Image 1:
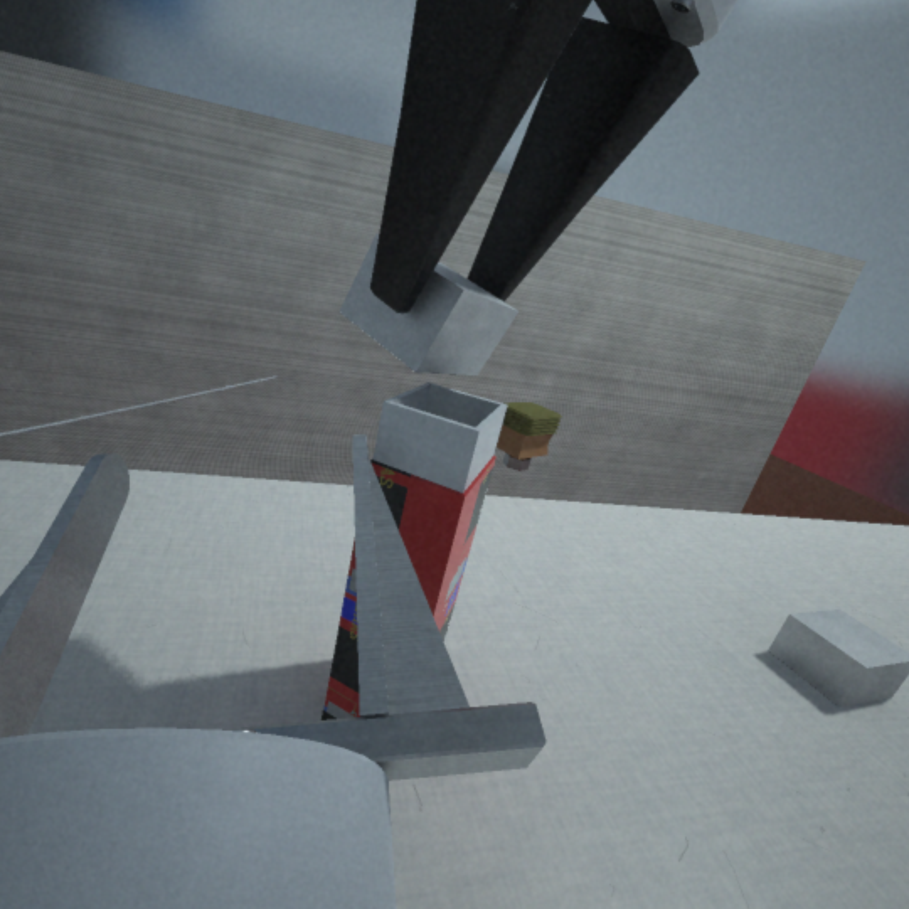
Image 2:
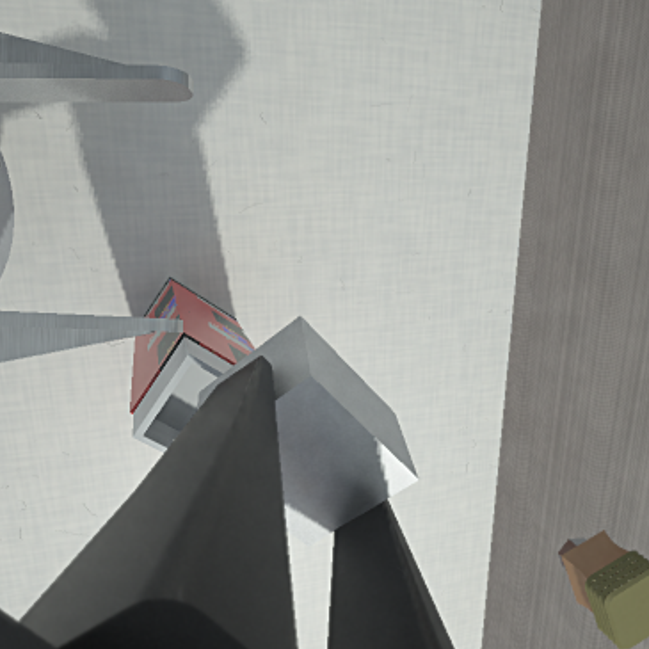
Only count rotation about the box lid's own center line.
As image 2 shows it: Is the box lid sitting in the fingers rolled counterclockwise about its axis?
yes
